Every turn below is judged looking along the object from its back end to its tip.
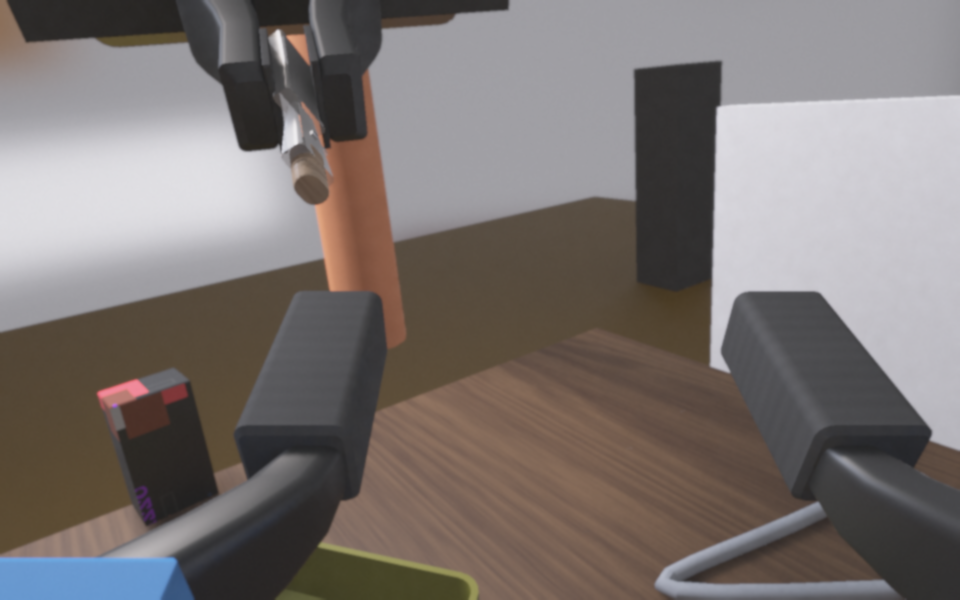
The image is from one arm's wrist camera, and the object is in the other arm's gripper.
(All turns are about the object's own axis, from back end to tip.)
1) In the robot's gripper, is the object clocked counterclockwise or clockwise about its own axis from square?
clockwise

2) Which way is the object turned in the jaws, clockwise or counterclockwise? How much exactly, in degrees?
29.1° clockwise
